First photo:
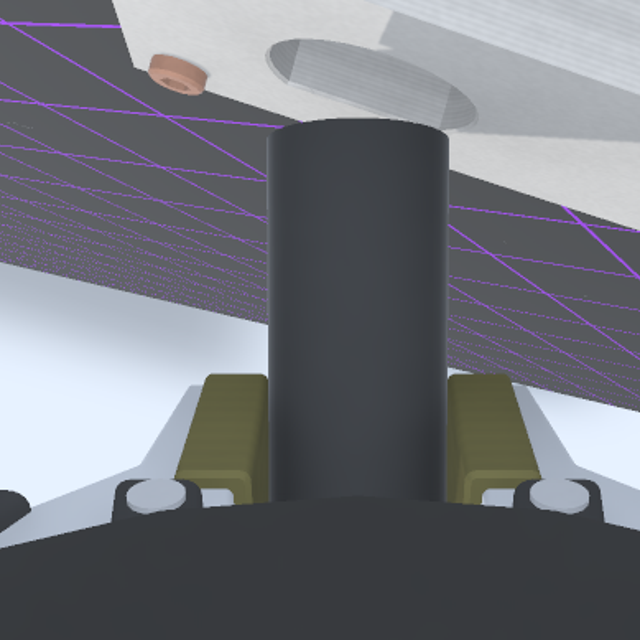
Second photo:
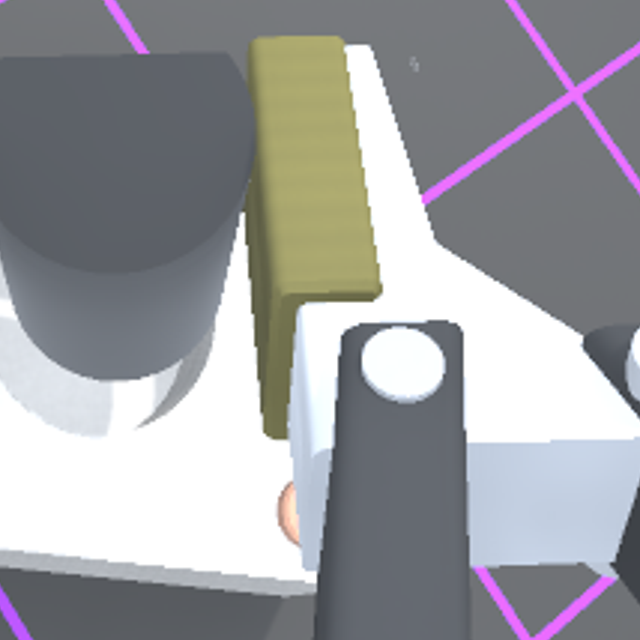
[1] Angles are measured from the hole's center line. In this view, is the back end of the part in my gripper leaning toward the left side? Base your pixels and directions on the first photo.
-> No
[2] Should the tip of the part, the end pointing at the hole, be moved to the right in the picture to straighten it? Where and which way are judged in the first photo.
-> Yes
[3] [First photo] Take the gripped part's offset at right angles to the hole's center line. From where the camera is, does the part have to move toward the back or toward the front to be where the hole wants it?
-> front
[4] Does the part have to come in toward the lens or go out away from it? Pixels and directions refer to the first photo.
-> in
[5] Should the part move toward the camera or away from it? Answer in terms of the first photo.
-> toward
